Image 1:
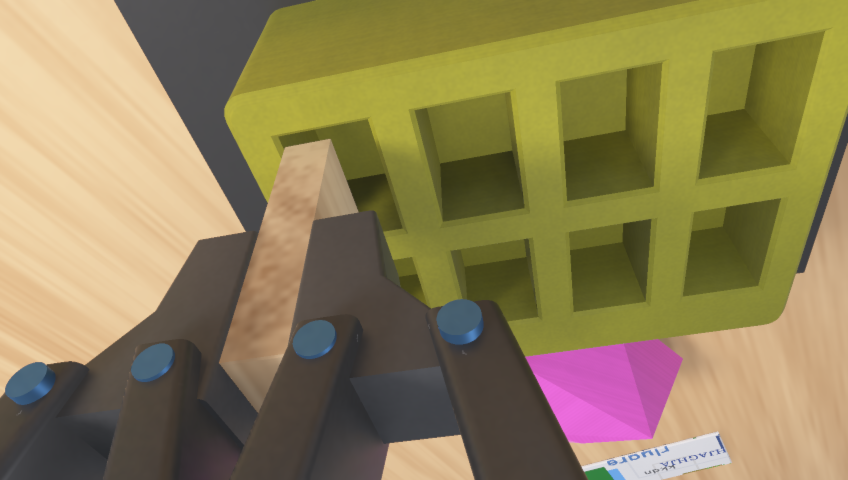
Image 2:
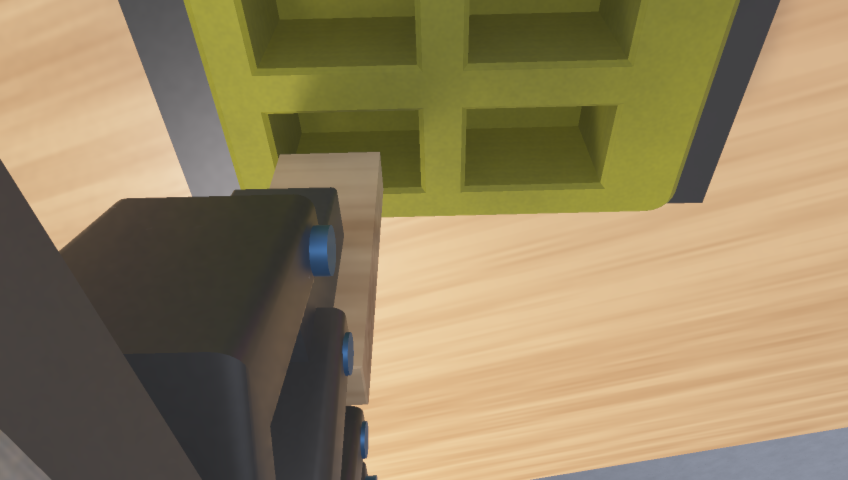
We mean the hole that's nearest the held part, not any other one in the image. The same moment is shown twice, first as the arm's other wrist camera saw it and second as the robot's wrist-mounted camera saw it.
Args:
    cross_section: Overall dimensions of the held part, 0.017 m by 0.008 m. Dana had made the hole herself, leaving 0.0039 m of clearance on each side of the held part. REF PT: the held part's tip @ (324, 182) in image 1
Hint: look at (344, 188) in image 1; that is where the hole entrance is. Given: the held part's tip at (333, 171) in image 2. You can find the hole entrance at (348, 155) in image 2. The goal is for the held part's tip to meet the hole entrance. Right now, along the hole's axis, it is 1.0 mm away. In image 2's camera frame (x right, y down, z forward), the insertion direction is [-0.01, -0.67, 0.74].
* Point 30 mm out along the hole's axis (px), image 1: (324, 316)
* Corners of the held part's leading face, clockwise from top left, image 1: (285, 146), (330, 138), (359, 214), (318, 221)
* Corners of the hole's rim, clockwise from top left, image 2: (266, 116), (418, 112), (421, 189), (285, 193)
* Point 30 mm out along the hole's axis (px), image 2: (327, 281)
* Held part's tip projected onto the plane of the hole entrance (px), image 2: (333, 168)
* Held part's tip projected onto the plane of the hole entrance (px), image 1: (325, 178)

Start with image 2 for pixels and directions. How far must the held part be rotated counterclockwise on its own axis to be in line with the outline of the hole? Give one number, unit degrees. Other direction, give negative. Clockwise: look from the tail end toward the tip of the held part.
0

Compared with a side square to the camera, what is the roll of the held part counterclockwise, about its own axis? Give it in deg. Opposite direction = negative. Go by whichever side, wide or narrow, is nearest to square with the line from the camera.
16

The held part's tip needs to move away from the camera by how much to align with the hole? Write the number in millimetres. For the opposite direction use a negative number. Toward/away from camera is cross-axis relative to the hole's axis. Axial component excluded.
-3

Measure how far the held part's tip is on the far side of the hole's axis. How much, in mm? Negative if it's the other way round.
3

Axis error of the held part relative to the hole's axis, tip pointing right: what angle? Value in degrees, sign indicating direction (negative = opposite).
0

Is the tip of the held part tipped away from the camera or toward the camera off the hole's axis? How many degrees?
0°

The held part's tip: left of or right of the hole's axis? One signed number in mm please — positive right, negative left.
-2

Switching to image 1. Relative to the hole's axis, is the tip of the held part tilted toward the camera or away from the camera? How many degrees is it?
0°

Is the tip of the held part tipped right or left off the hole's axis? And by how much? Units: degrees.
0°
